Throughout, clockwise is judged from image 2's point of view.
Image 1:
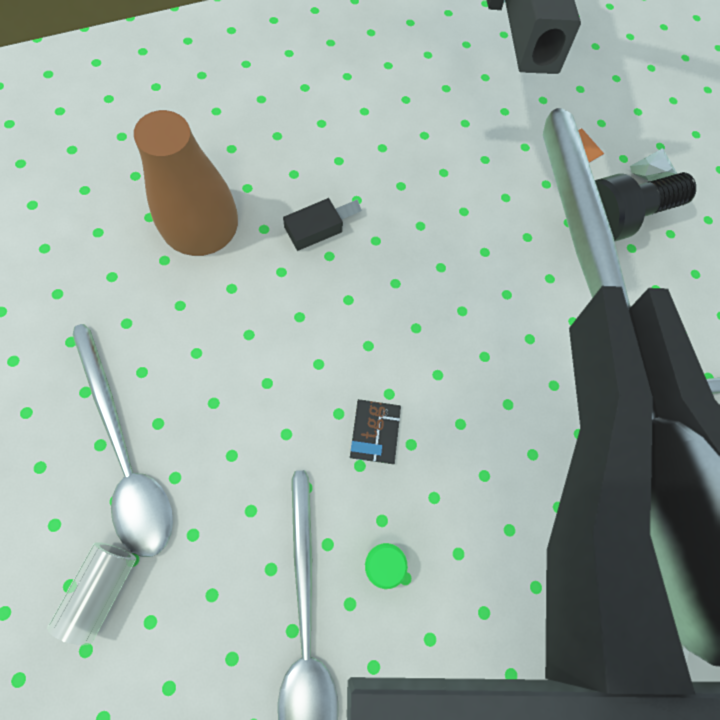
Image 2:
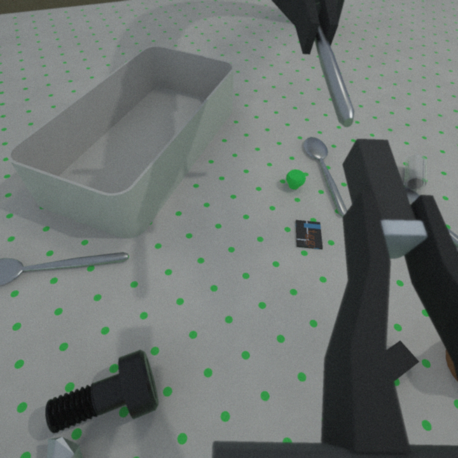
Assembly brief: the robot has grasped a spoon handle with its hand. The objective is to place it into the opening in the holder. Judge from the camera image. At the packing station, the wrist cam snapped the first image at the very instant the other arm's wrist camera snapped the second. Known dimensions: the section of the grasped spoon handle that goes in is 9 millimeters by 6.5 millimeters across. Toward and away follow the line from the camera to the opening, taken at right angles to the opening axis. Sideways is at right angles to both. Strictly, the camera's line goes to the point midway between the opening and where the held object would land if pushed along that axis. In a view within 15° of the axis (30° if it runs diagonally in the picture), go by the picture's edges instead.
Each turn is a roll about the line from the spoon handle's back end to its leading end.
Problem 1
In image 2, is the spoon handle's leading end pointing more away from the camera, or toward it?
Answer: Toward
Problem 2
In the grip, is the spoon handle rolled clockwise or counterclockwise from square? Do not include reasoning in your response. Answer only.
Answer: Counterclockwise
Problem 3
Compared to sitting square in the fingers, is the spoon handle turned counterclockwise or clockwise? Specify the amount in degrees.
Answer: Counterclockwise, 11 degrees
